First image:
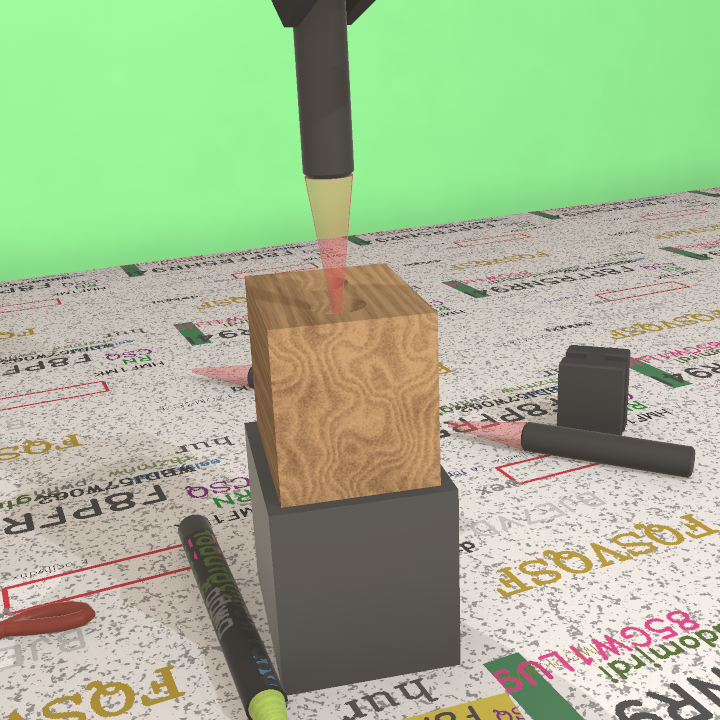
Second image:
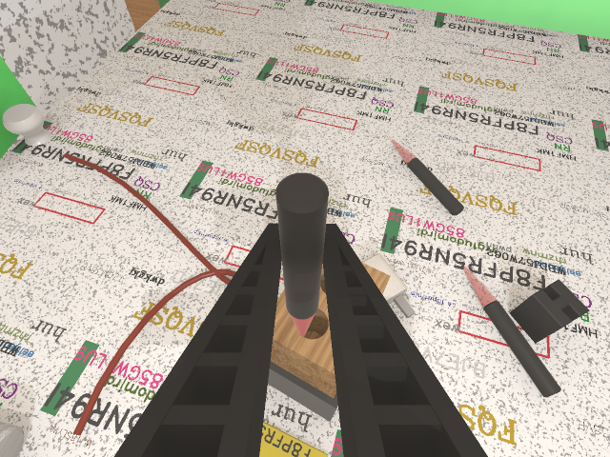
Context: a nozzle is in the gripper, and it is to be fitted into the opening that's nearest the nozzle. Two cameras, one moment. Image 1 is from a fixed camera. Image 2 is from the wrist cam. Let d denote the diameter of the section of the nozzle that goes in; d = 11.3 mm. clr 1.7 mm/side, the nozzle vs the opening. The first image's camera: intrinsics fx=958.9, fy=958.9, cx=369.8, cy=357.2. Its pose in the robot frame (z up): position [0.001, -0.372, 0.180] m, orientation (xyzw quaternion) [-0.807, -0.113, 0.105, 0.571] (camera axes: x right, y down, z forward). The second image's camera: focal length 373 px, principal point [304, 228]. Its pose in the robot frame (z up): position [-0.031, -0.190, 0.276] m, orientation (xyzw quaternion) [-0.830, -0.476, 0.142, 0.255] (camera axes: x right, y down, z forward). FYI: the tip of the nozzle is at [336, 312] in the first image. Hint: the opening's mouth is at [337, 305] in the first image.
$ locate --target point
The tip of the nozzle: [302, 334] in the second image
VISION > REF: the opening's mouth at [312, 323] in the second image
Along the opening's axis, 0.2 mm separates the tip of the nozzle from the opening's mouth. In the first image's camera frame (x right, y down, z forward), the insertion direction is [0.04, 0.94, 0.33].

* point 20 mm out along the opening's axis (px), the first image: [332, 225]
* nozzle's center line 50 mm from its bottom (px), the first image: [324, 98]
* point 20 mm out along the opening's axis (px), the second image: [313, 305]
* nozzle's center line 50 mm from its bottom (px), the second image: [302, 283]
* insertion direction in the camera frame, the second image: [-0.01, 0.56, 0.83]
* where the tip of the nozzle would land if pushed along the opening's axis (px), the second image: [302, 334]
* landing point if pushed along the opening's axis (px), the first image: [336, 313]

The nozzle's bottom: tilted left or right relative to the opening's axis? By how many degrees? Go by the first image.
0°

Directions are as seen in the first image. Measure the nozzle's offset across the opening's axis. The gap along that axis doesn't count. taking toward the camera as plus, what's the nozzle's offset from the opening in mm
+6.7 mm

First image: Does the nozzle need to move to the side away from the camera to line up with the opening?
Yes

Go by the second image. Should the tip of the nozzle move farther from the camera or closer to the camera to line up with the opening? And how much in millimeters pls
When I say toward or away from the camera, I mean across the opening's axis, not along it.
farther, 5.3 mm

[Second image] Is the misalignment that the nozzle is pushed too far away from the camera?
No
